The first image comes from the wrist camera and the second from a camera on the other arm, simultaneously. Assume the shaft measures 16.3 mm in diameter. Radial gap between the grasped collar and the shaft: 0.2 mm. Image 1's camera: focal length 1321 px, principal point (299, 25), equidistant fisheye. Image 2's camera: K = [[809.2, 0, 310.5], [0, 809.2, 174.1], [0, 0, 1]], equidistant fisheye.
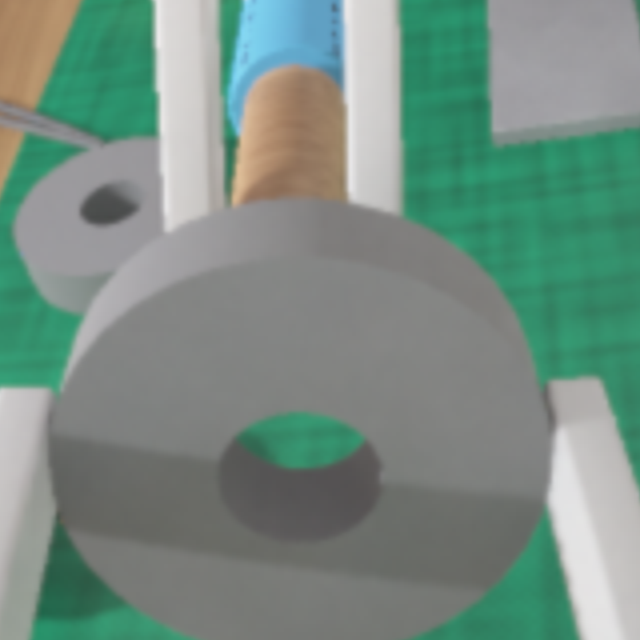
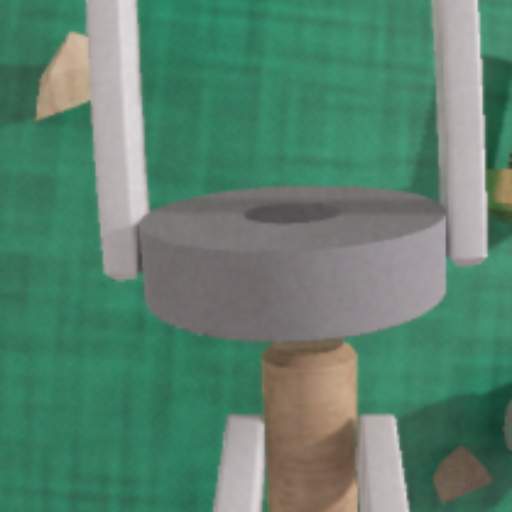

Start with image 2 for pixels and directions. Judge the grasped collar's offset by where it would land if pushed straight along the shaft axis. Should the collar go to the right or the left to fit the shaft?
It should go to the right.
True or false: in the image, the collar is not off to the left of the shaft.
False
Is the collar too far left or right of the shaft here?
left
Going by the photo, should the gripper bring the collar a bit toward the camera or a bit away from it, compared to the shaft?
A bit toward the camera, 2.0 mm.
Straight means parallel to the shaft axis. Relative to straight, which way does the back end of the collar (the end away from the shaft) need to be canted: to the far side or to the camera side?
Far side
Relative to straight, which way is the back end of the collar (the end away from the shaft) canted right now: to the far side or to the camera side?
Camera side
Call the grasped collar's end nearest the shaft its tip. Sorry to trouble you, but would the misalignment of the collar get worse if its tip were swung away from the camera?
Yes
